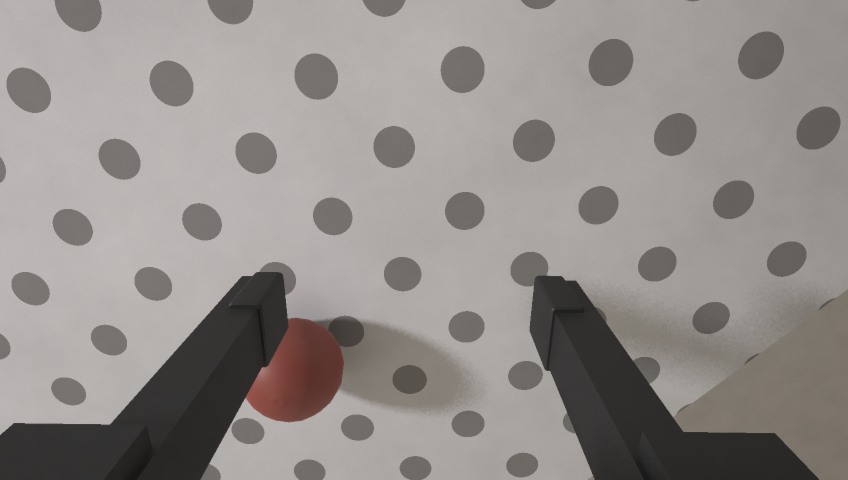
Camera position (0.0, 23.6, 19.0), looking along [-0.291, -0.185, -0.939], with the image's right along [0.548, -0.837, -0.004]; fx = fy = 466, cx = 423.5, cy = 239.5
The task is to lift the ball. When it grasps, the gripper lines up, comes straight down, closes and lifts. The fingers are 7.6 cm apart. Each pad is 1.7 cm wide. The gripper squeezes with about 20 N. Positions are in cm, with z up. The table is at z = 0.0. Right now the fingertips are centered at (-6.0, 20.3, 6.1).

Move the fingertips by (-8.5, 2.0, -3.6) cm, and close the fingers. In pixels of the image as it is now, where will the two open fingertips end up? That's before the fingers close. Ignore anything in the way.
(176, 385) and (353, 388)

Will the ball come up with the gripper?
Yes.

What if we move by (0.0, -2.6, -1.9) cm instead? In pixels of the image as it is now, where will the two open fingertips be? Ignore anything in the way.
(365, 311) and (577, 314)

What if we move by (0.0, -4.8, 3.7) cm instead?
(414, 461) and (712, 465)

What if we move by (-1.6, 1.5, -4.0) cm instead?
(263, 266) and (455, 268)

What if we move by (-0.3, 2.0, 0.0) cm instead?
(222, 274) and (472, 278)

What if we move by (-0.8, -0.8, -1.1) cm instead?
(307, 314) and (529, 317)

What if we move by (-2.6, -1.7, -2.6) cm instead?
(313, 341) and (509, 344)

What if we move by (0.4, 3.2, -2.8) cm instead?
(232, 211) and (448, 213)

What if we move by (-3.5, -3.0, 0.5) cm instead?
(314, 431) and (541, 434)
